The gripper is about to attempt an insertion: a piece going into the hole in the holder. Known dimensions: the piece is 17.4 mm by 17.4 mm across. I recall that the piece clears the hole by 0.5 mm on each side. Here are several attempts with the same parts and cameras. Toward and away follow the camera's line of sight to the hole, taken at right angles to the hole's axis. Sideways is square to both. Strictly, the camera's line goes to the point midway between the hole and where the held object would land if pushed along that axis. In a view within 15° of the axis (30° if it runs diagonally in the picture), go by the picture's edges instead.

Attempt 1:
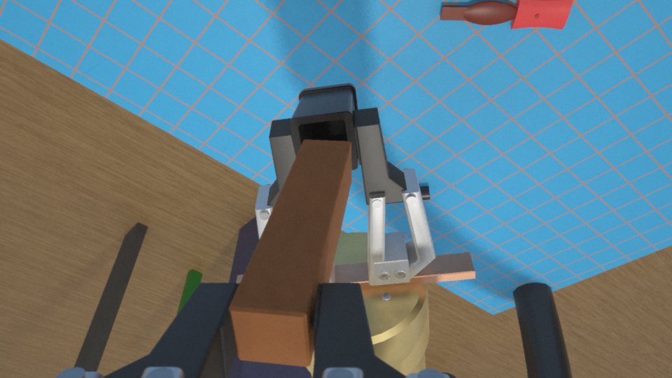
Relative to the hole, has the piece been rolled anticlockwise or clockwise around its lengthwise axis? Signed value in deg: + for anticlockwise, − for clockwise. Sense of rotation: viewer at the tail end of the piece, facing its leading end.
-7
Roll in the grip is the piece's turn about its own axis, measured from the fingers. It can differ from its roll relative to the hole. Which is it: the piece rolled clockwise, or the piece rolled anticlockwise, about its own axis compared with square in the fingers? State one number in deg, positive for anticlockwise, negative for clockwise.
1
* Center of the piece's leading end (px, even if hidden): (328, 161)
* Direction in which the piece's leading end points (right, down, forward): [0.14, -0.52, 0.84]
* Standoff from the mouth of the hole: 16 mm

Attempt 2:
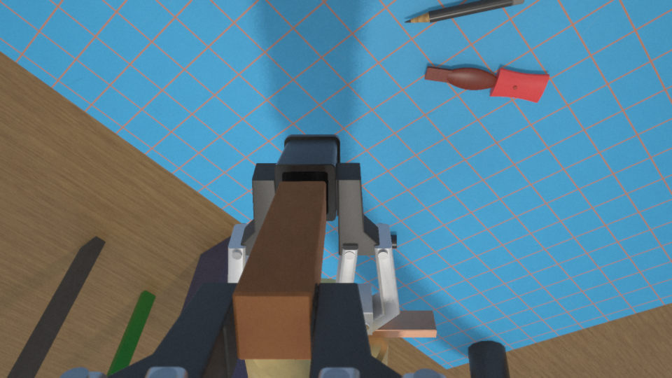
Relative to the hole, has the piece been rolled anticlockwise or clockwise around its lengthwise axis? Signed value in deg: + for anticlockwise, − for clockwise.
0
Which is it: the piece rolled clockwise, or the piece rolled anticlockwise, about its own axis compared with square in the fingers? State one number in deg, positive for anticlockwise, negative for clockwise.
0
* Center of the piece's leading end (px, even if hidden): (303, 202)
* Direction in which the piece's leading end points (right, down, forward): [0.02, -0.31, 0.95]
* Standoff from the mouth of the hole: 11 mm

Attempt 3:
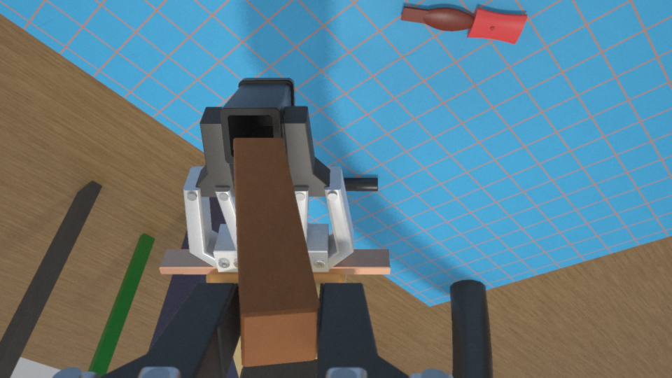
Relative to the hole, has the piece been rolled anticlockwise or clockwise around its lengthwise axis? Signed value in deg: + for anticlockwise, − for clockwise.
-5
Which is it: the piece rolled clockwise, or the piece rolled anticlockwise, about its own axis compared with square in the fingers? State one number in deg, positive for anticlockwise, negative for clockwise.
-6
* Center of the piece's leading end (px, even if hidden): (258, 158)
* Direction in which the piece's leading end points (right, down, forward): [-0.19, -0.54, 0.82]
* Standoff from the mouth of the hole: 27 mm

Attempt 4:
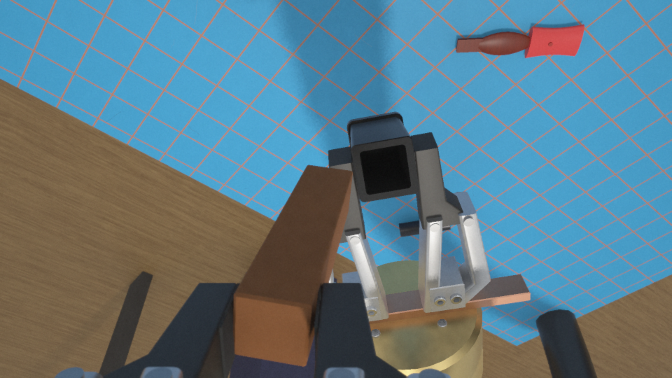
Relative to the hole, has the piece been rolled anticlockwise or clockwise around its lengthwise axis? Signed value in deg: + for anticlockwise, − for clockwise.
-16
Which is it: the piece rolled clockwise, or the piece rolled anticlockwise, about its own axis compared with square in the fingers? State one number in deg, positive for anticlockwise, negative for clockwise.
-6
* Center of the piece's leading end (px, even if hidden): (327, 188)
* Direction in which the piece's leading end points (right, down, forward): [0.14, -0.38, 0.91]
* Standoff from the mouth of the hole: 14 mm

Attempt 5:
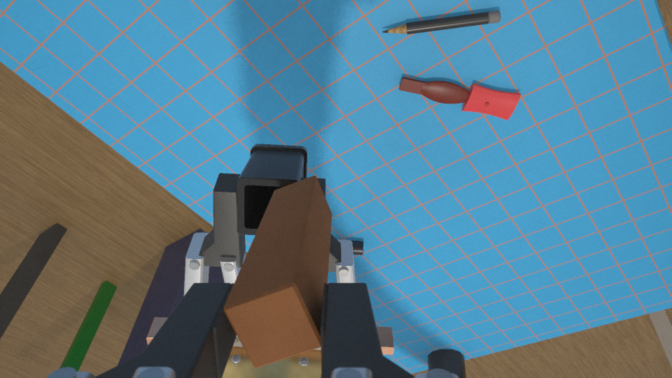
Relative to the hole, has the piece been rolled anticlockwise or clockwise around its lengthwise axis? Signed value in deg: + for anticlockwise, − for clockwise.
25
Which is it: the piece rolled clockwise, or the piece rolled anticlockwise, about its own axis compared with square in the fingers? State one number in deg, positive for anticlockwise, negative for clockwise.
21
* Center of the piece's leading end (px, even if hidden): (303, 202)
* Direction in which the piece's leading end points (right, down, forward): [0.02, -0.31, 0.95]
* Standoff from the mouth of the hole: 6 mm

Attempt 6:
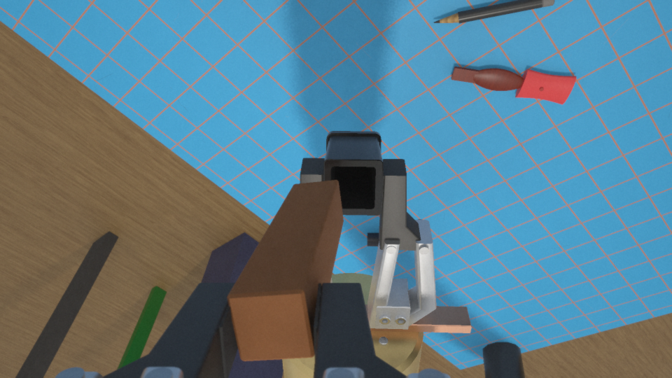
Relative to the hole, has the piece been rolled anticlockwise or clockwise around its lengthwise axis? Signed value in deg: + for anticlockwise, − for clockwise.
8
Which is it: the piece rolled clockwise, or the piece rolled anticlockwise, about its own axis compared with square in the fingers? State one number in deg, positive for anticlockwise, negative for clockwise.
7
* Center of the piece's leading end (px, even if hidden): (318, 203)
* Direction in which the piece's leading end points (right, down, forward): [0.09, -0.30, 0.95]
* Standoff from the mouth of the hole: 17 mm

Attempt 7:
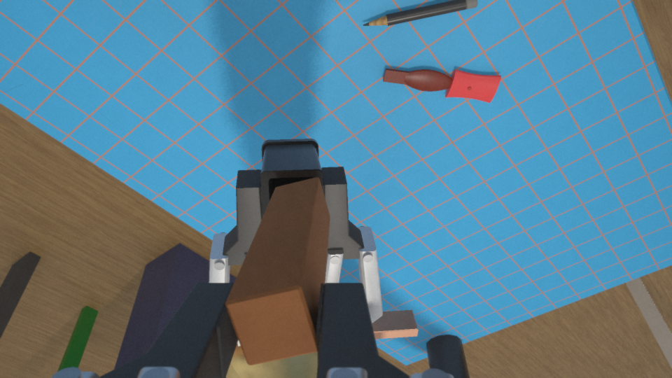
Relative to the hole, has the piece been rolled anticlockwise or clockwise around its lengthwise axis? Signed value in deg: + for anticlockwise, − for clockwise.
14
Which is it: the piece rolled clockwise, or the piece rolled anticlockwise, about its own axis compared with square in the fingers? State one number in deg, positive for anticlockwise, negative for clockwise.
14
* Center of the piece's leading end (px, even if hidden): (303, 202)
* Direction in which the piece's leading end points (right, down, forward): [0.02, -0.31, 0.95]
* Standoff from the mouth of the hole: 8 mm

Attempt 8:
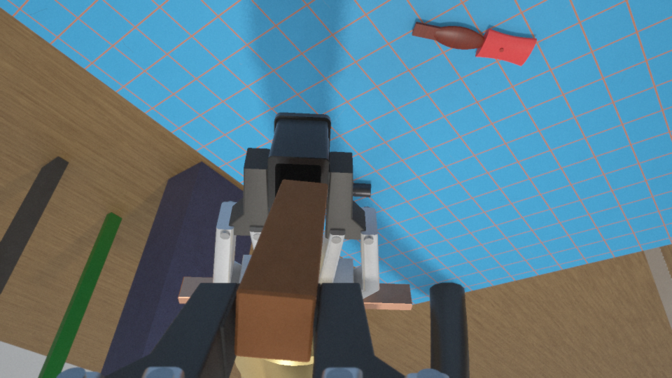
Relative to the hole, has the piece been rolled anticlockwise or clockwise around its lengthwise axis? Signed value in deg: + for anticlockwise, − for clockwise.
-2
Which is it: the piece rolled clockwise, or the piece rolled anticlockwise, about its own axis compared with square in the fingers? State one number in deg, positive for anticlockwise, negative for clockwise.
-6
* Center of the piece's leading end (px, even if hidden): (303, 202)
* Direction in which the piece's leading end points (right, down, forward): [0.02, -0.31, 0.95]
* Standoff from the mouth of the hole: 13 mm
